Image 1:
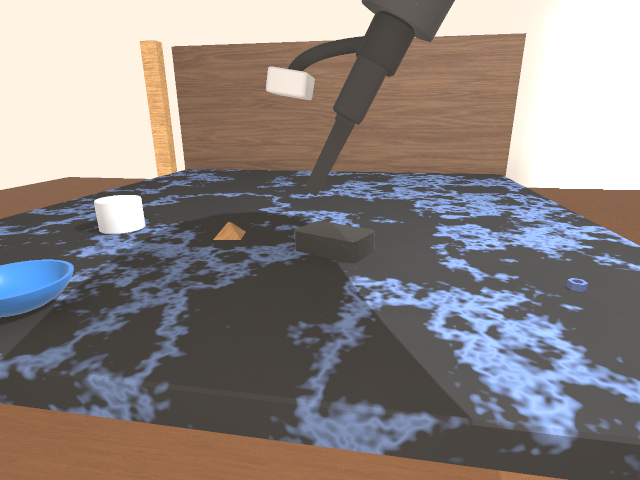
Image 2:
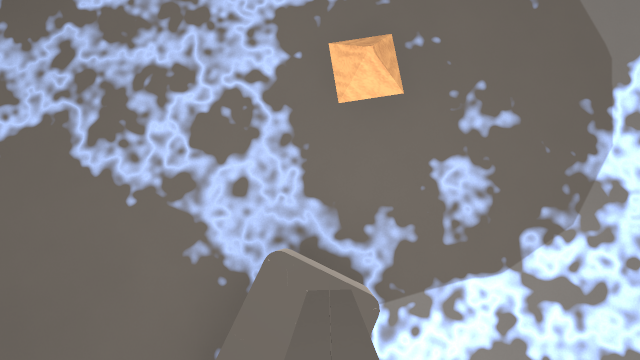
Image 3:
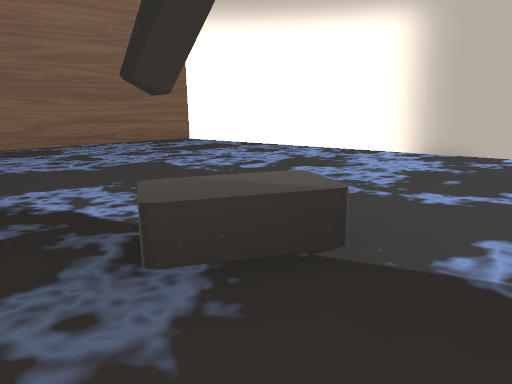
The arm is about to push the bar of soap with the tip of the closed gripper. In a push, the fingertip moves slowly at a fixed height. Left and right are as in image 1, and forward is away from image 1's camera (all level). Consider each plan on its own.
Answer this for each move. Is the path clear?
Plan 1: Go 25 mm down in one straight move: Yes.
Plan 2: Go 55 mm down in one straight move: No.
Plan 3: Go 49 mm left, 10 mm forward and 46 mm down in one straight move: Yes.
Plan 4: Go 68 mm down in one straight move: No.
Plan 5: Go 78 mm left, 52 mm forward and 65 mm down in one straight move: No.
